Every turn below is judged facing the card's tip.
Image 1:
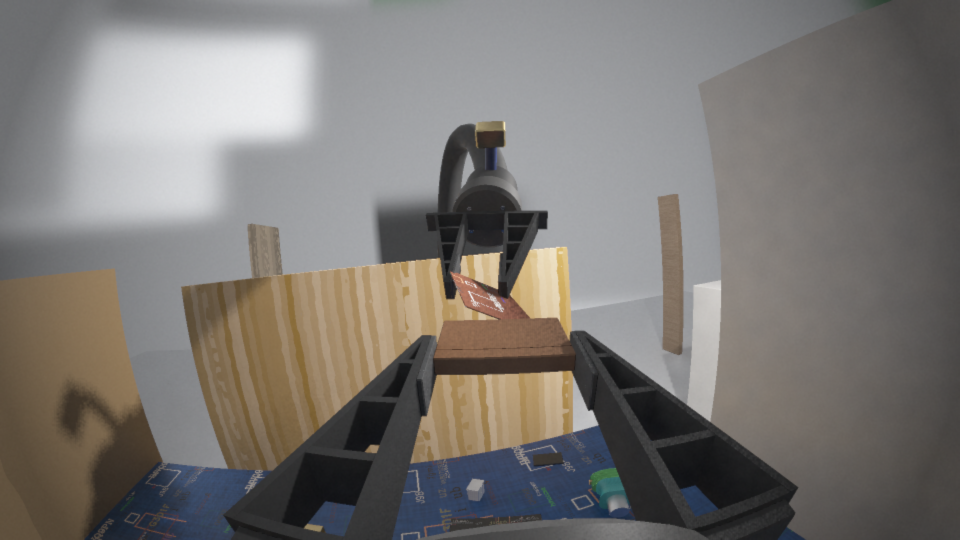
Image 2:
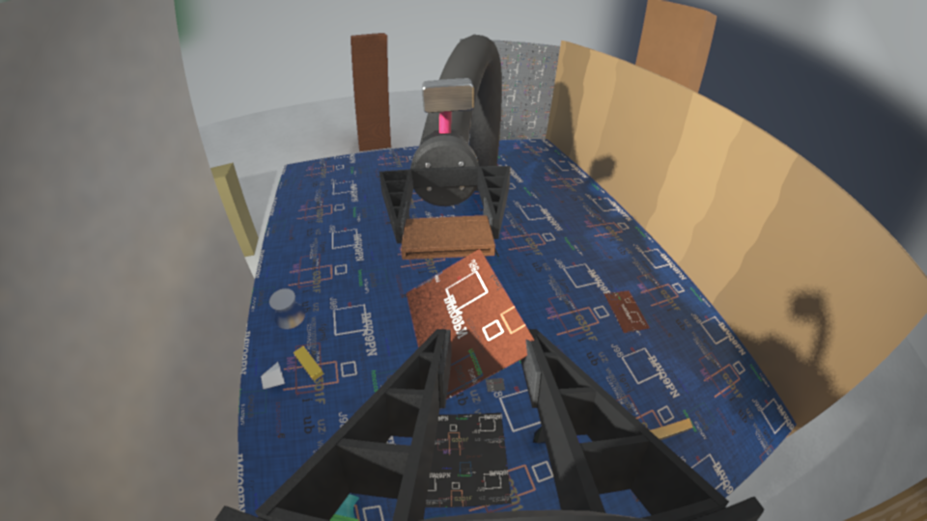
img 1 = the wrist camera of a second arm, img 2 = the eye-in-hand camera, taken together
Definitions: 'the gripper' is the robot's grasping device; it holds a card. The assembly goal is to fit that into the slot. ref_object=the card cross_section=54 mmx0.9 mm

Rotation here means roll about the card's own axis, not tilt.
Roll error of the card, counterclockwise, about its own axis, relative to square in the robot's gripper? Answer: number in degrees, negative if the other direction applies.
-27
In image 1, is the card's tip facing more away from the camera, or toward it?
toward
